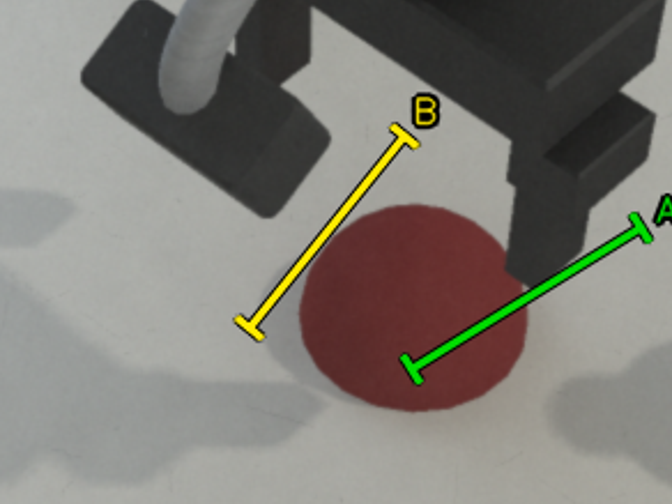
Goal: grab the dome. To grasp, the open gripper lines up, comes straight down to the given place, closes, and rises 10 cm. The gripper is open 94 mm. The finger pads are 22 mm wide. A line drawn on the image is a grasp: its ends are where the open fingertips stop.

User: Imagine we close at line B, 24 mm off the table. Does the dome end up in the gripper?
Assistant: No
